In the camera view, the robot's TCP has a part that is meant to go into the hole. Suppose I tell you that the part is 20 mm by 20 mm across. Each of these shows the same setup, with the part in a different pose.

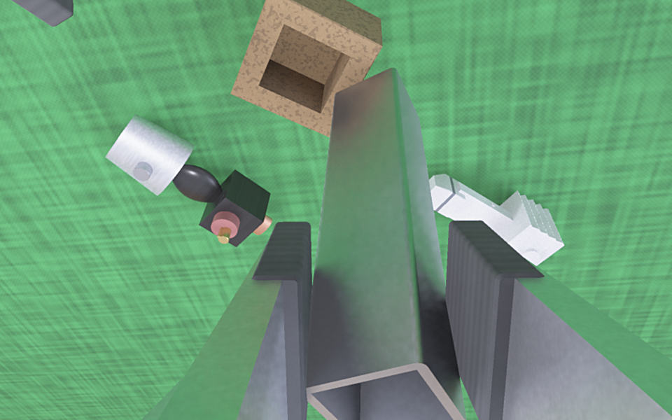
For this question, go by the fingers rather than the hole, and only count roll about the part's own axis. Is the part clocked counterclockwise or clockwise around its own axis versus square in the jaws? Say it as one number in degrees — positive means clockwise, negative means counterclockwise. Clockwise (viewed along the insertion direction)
-27
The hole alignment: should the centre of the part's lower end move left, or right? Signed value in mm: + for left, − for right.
22.9
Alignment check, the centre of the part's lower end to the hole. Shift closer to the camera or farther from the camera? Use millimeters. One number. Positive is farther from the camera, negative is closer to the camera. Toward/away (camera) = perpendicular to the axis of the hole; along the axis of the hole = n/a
-8.5

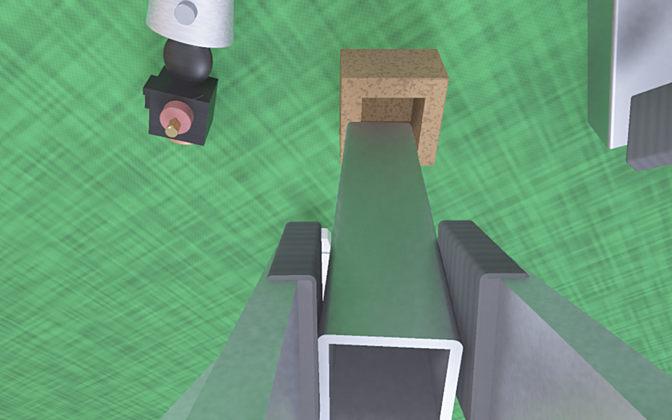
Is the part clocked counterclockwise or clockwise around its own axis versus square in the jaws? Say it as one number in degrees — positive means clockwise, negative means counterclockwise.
0
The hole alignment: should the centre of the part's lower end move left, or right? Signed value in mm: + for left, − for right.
-5.7
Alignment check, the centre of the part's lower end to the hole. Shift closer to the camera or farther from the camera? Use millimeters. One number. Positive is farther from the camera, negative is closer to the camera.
-0.2
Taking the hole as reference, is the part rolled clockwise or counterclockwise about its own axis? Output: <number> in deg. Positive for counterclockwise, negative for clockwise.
1
